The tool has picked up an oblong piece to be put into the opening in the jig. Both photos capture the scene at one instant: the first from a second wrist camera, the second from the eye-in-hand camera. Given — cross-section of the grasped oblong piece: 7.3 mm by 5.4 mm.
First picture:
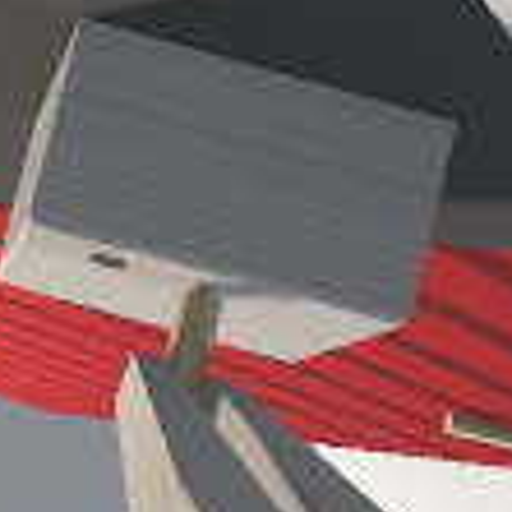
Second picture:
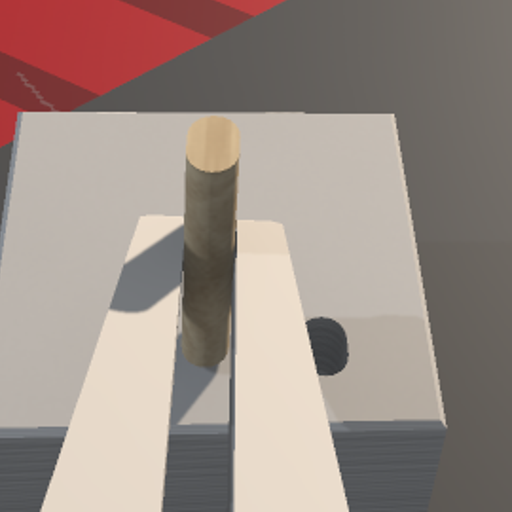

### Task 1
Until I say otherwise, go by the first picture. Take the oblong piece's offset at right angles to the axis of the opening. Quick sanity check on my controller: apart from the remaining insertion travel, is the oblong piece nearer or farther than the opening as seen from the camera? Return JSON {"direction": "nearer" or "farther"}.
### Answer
{"direction": "farther"}
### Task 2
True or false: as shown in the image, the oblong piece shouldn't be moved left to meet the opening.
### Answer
False
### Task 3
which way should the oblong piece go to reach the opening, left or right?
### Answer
left
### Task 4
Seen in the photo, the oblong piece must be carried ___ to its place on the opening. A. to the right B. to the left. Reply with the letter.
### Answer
B
